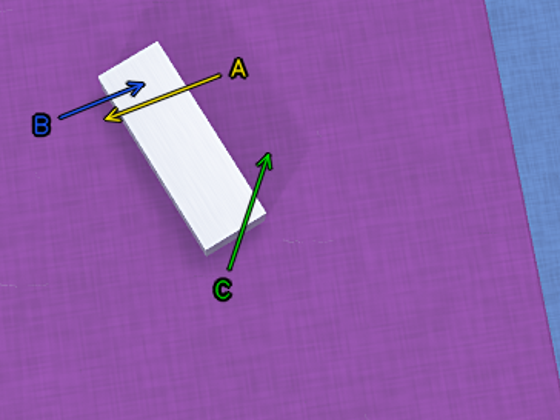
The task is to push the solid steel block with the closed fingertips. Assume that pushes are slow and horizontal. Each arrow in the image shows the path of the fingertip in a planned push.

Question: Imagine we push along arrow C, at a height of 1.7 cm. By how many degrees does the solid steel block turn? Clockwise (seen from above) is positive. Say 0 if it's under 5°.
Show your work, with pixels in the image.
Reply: The push goes from (229, 269) to (268, 154).
In the image, it goes mostly up.
The center of mass is at (182, 149).
The push's line passes right of the center of mass.
Pushing up, right of the center of mass, turns it counterclockwise.
Answer: -31
